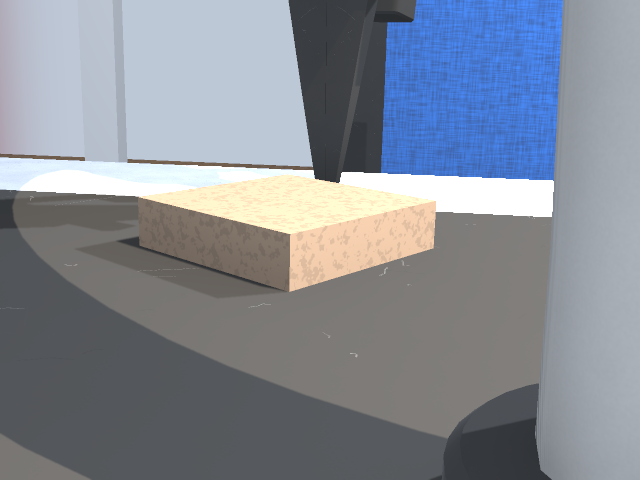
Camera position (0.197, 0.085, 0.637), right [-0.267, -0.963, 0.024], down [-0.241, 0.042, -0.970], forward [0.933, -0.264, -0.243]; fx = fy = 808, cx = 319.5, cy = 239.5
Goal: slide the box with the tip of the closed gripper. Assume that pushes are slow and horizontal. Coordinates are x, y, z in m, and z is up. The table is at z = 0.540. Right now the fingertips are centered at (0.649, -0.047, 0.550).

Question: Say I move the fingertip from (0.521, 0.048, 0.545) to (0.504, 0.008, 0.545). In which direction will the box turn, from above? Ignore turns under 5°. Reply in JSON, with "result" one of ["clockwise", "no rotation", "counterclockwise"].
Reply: {"result": "counterclockwise"}
